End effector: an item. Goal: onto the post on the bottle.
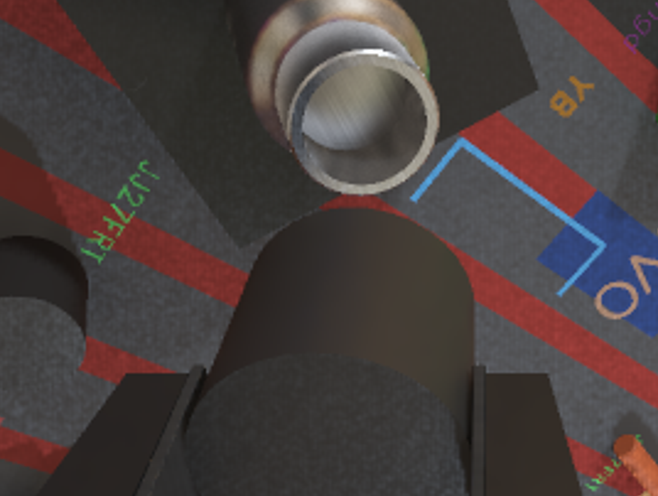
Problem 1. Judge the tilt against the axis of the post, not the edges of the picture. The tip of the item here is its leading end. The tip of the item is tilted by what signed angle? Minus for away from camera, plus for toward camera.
-7°
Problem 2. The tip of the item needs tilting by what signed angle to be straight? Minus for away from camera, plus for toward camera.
+7°
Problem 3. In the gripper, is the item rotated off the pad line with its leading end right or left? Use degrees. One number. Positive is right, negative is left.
0
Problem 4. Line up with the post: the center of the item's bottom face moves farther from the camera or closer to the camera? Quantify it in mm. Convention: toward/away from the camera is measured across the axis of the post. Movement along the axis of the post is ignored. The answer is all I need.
6.7 mm closer
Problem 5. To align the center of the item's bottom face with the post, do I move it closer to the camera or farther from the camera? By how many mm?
6.7 mm closer
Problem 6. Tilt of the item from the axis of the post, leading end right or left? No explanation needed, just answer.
Right
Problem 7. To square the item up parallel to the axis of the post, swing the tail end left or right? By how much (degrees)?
17° right
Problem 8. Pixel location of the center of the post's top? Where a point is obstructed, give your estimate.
(365, 127)
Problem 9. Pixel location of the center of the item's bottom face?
(362, 307)
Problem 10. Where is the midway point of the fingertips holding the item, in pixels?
(345, 412)
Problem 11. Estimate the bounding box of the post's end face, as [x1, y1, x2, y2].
[288, 51, 439, 196]
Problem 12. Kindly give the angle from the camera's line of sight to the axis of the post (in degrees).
26
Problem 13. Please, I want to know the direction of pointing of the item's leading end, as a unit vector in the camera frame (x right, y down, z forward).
[0.00, -0.59, 0.81]
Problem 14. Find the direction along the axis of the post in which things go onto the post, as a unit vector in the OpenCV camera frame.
[-0.31, -0.59, 0.74]
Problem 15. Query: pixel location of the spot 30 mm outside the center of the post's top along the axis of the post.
(430, 250)
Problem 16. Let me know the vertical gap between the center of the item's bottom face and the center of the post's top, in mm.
25.1
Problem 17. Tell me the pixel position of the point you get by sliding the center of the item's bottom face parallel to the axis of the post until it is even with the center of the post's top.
(321, 199)
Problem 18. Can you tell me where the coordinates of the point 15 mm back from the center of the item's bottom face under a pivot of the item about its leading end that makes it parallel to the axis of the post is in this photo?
(395, 396)
